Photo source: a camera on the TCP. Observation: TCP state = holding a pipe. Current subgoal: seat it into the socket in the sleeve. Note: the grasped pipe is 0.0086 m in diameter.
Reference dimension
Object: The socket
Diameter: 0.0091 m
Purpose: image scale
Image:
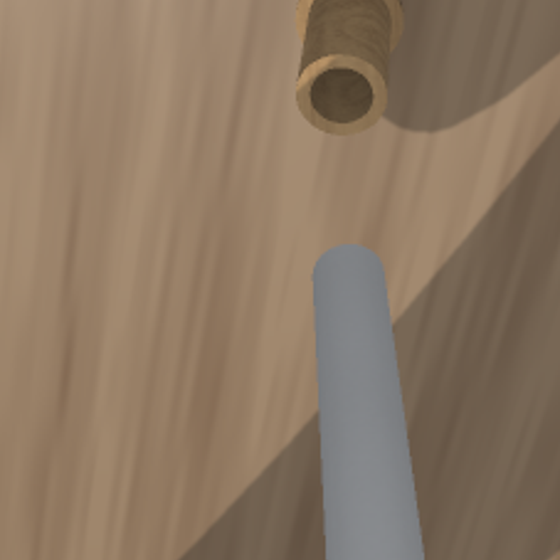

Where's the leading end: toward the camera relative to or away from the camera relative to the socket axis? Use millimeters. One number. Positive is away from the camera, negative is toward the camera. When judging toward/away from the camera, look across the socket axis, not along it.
+2
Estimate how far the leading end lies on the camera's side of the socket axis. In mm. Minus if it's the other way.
-2
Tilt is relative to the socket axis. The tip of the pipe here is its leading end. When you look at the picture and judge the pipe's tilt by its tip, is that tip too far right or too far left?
The tip is too far left.
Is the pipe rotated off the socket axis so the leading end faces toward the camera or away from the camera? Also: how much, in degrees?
away, 6°
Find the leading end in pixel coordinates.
(348, 275)
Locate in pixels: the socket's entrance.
(341, 95)
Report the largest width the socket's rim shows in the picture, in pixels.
63 px
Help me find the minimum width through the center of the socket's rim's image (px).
55 px
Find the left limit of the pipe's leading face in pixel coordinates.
(312, 274)
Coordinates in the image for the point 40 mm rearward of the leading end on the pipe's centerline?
(368, 489)
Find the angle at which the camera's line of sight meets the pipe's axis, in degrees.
30°
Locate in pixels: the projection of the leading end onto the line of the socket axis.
(324, 256)
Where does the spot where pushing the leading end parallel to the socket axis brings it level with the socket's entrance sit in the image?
(361, 112)
